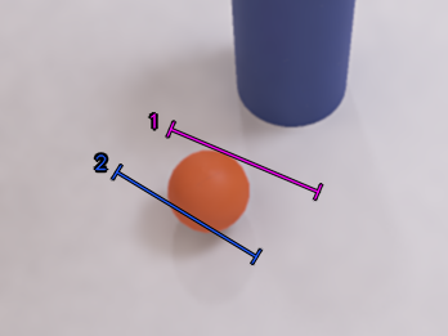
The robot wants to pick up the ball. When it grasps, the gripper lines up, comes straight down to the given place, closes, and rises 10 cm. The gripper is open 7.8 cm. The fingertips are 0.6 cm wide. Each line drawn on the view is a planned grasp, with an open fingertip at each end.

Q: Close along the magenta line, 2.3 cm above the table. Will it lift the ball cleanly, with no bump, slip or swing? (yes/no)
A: no
